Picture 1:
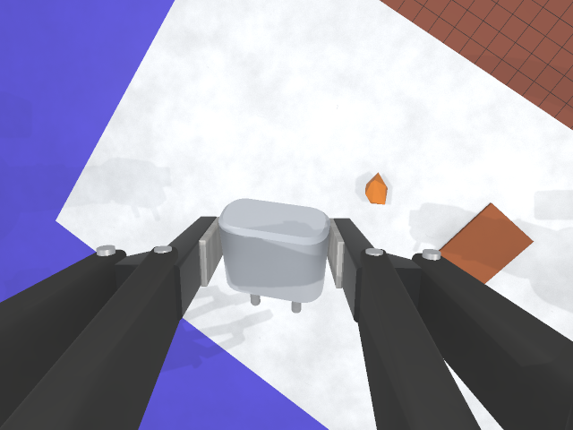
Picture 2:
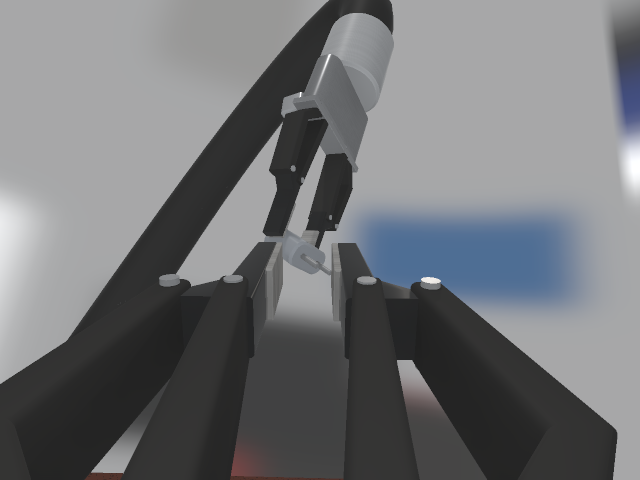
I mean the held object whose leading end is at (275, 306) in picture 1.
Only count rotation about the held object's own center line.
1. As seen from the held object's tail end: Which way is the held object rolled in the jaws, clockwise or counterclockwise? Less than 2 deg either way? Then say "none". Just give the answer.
clockwise
